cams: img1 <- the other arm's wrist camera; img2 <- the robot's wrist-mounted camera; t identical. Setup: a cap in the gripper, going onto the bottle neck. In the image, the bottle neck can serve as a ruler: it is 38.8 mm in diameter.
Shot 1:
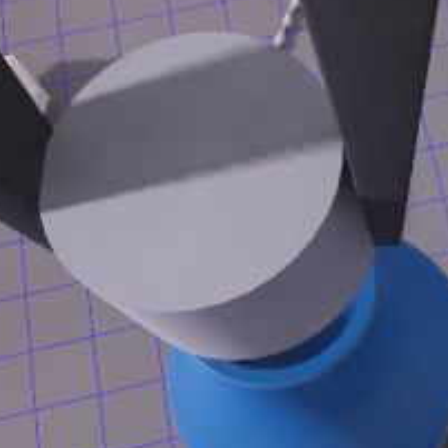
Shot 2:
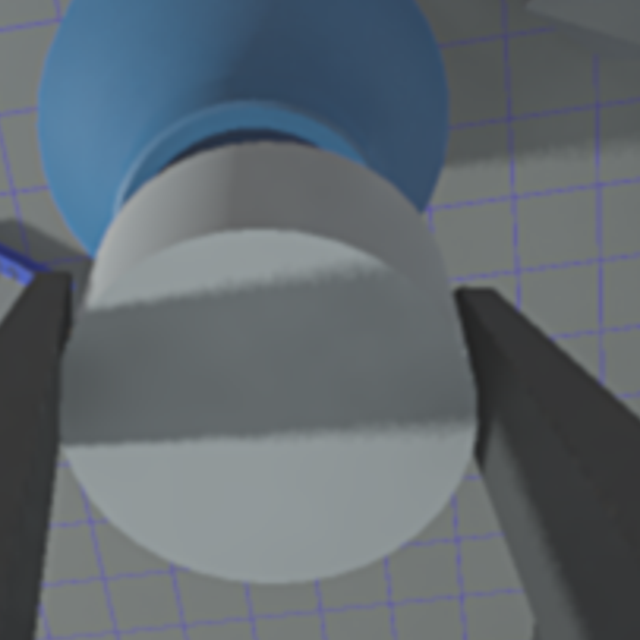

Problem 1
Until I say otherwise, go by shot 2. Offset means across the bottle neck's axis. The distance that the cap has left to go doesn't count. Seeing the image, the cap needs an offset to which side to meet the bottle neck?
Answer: The left
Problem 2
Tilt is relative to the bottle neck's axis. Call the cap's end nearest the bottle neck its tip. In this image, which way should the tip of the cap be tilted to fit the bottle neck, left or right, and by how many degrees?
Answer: Left, 4 degrees
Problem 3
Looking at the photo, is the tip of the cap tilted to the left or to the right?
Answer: To the right.
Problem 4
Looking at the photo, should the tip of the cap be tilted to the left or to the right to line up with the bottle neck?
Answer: To the left.
